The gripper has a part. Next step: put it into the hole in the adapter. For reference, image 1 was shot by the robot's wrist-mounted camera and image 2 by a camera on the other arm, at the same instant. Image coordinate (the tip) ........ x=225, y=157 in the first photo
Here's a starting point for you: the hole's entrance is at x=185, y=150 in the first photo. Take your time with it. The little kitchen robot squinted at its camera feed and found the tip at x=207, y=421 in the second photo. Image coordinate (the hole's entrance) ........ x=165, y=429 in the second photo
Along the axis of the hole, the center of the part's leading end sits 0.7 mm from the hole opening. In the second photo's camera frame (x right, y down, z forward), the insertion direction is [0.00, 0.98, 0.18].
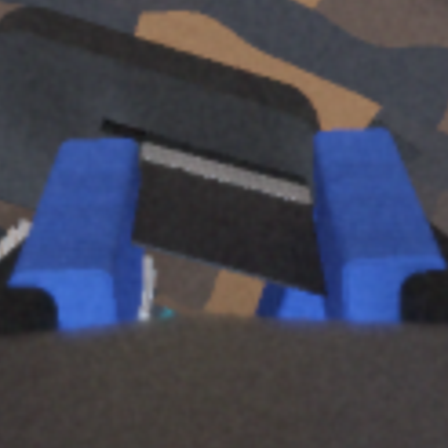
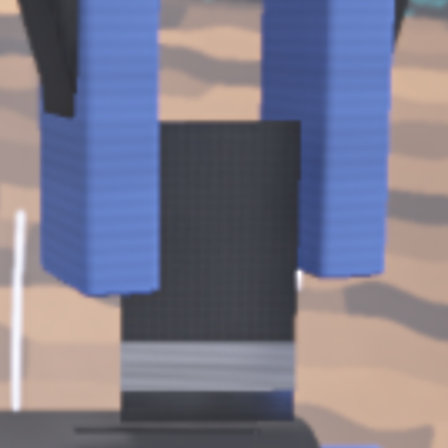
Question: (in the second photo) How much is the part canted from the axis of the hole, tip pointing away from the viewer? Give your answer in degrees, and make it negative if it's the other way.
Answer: 0
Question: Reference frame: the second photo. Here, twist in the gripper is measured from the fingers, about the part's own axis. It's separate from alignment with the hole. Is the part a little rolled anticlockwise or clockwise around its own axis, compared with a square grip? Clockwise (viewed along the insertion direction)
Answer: Clockwise
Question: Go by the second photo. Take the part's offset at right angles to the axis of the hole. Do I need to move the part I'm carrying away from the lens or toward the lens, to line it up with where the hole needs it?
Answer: I need to move it toward the lens.
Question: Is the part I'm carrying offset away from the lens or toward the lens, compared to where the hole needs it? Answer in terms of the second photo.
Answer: It's offset away from the lens.
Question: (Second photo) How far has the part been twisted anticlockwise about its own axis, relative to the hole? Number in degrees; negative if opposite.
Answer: 2
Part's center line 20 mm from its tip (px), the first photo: x=226, y=212
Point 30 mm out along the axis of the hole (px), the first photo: x=178, y=236
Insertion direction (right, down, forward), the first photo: [-0.01, -0.15, 0.99]
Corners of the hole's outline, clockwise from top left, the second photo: x=74, y=427, x=256, y=427, x=257, y=431, x=74, y=431
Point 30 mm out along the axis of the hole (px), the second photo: x=167, y=184
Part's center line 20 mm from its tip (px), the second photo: x=209, y=260
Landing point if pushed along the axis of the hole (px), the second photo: x=207, y=427
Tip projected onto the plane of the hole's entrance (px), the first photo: x=225, y=155
